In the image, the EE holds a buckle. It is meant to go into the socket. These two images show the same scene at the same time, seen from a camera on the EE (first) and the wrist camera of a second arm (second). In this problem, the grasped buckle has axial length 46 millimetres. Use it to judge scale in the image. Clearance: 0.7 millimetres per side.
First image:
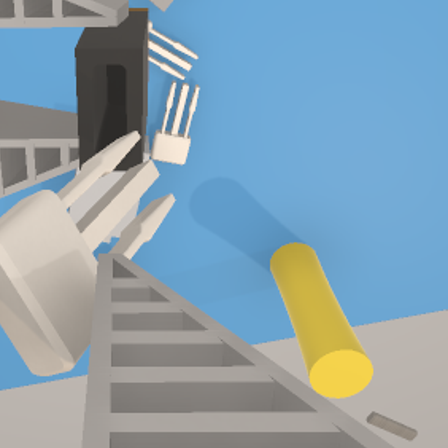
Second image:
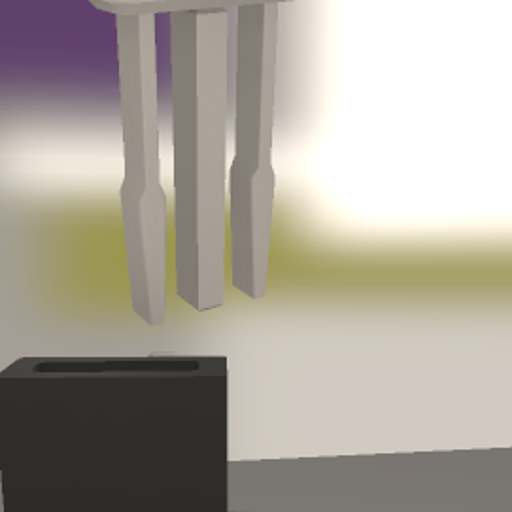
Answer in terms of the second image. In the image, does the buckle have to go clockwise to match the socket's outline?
Yes.

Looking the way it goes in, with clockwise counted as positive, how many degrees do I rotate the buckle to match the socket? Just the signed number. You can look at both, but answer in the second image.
+32

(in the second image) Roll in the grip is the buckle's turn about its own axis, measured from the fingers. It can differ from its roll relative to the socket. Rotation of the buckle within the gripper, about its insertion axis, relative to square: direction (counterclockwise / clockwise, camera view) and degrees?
counterclockwise, 32°

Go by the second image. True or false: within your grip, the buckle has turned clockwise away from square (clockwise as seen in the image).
False

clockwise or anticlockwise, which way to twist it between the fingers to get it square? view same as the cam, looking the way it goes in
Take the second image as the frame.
clockwise

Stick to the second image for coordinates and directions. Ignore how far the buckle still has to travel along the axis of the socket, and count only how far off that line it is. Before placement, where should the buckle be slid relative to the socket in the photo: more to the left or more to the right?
It should be slid more to the left.

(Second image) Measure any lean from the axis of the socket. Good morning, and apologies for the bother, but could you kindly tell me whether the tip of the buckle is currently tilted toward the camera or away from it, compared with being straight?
Away

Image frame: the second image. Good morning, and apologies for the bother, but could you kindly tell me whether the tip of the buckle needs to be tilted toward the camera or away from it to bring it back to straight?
Toward

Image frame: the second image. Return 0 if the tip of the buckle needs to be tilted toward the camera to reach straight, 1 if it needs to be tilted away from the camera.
0

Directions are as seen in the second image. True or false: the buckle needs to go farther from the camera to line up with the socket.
False

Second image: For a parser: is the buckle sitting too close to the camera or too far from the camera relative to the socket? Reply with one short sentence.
It is too far from the camera.

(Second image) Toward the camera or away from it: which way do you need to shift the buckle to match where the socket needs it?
Toward
